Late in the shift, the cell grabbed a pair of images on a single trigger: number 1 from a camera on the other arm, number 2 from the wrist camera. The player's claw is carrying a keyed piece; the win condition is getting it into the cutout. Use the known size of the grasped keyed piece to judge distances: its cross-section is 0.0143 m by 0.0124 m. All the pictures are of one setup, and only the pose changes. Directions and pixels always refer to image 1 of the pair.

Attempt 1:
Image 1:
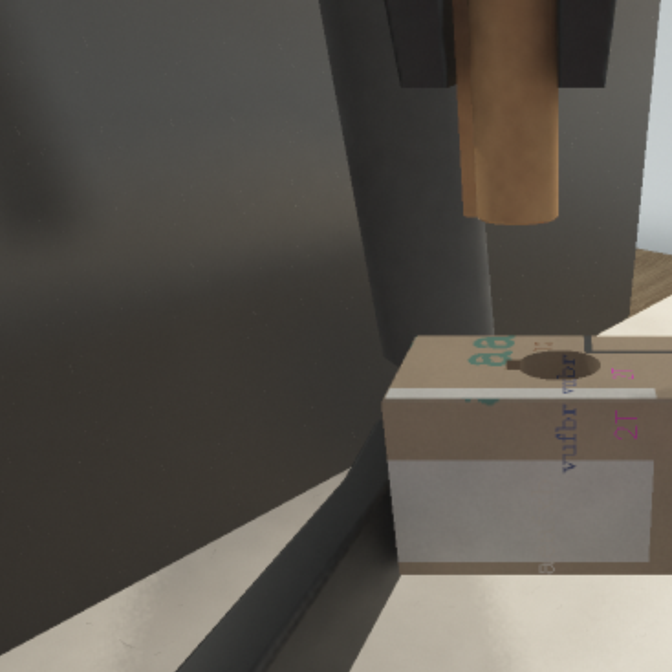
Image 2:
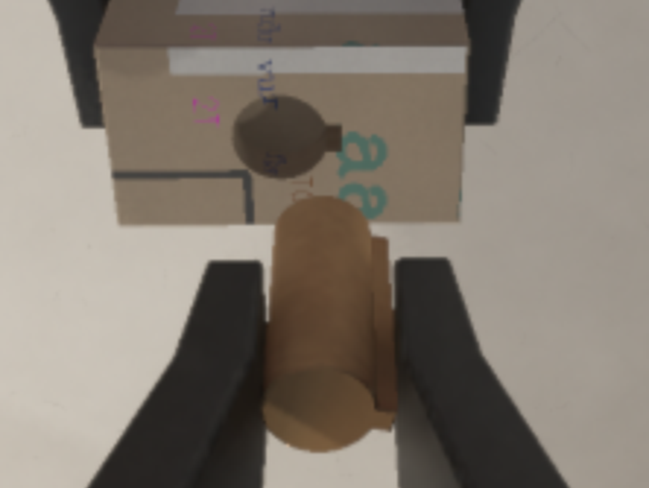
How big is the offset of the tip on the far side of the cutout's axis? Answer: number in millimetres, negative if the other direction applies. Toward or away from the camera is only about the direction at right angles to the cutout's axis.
1.1
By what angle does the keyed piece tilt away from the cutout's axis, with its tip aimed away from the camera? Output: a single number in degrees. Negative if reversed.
0.0
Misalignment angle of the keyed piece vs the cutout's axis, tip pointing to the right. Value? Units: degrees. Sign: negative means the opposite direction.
0.0
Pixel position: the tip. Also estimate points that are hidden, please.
(518, 217)

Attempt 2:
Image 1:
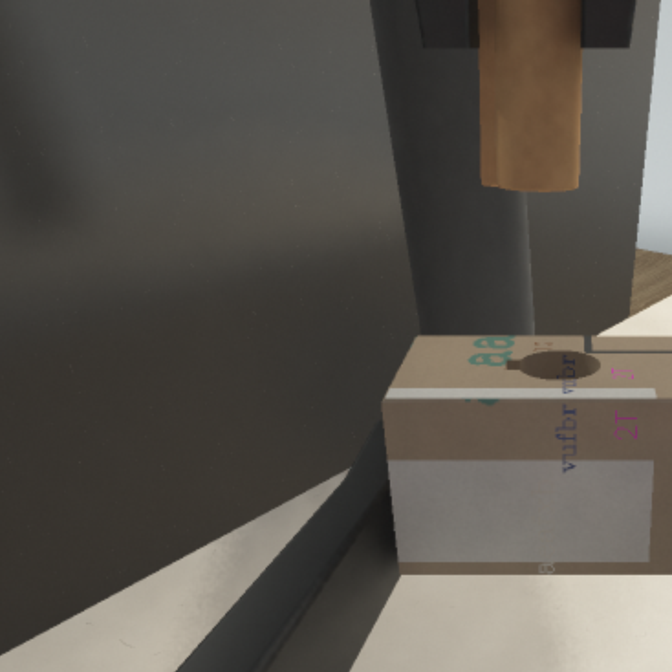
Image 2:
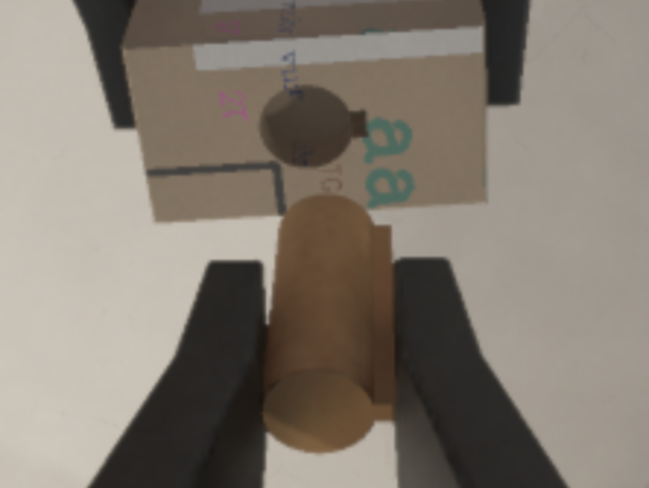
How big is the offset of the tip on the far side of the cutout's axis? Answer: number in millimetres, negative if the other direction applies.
0.3
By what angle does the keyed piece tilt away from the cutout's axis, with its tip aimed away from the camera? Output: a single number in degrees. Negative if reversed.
-1.9
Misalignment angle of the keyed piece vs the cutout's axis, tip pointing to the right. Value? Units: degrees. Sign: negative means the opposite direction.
-1.5
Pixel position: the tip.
(537, 186)

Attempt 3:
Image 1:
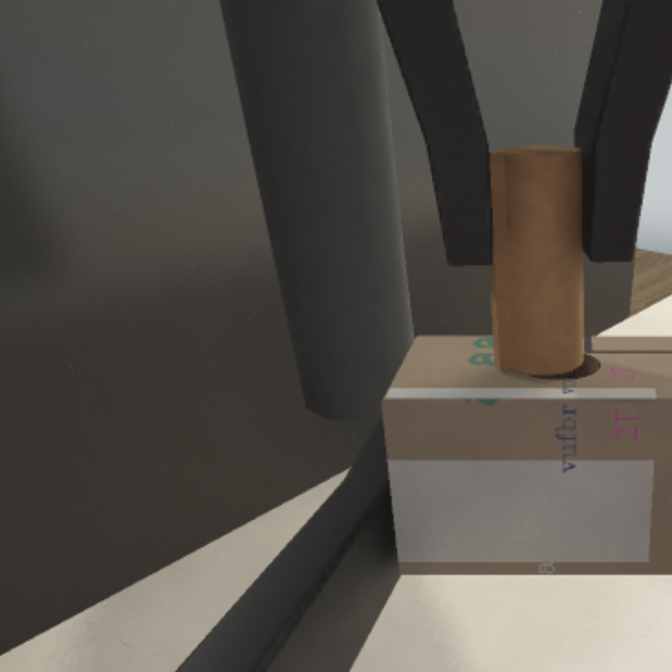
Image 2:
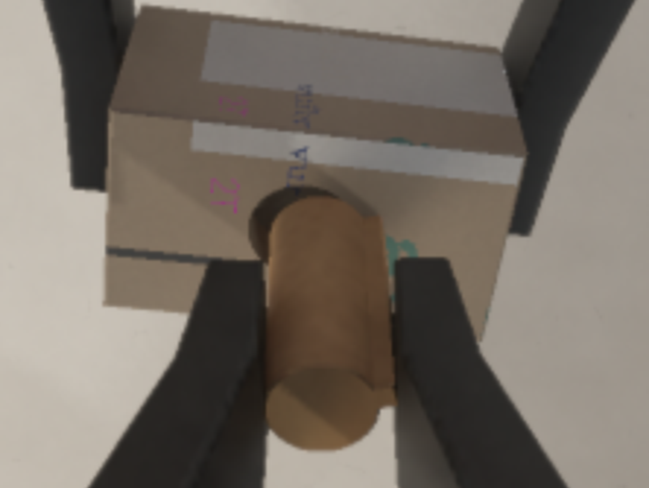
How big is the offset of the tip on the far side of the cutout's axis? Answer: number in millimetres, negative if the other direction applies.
0.4
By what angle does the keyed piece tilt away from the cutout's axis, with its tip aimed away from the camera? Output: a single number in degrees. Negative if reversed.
-0.1
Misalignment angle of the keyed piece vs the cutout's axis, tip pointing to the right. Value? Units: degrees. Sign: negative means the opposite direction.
0.6
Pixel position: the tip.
(545, 362)

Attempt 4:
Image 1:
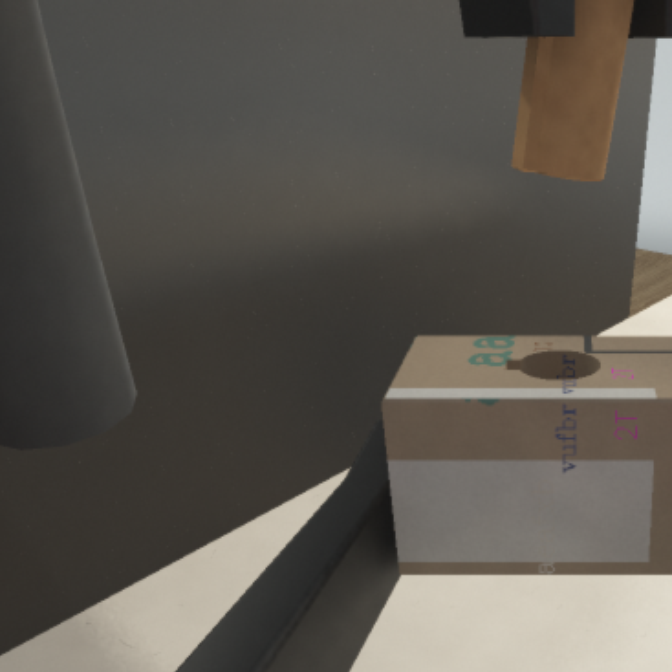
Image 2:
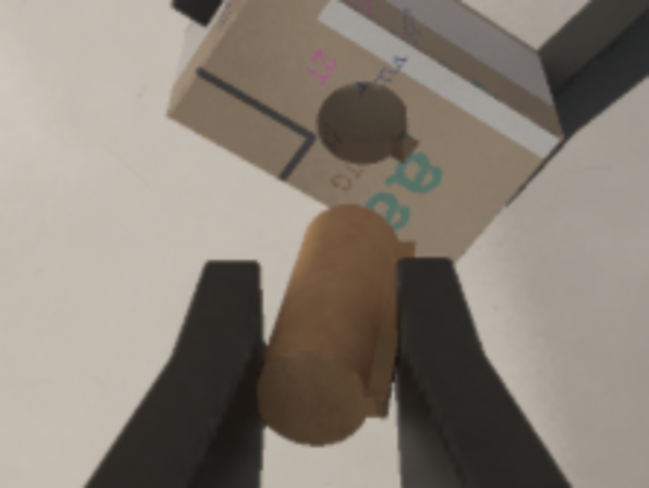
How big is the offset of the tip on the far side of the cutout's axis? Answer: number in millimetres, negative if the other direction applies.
2.5
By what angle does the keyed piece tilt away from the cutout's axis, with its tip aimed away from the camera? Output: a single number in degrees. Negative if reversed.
-1.3
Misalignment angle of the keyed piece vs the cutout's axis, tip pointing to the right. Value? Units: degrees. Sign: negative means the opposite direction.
-8.9
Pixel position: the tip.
(563, 173)
